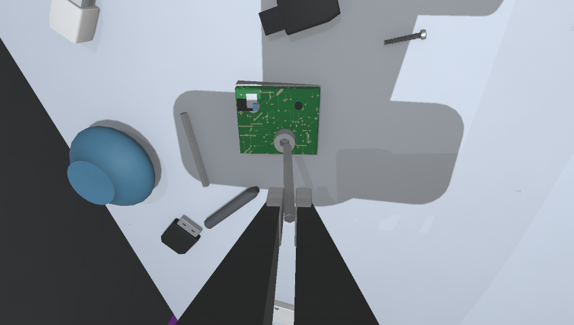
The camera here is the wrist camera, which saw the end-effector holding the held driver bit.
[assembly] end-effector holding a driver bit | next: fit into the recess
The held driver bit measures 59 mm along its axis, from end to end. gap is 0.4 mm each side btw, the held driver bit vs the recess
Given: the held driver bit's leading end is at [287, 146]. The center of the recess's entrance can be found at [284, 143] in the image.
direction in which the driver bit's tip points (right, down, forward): [-0.02, -0.56, 0.83]

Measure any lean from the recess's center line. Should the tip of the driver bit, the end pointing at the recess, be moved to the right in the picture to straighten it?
Yes

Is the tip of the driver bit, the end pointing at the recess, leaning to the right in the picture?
No
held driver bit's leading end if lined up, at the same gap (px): [283, 149]

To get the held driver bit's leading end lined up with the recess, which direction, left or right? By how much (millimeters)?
left, 1.9 mm
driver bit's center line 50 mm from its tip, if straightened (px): [282, 197]
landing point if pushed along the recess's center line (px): [287, 140]
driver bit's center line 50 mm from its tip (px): [289, 204]

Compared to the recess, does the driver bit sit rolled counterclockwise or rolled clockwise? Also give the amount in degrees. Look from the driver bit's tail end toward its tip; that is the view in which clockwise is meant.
Hard to tell from this view: probably between 23.0° clockwise and 7.0° counterclockwise. A closer look or another angle would help.
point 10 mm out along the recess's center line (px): [283, 150]
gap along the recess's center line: 8.7 mm

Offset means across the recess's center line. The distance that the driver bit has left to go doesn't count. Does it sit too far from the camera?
No.
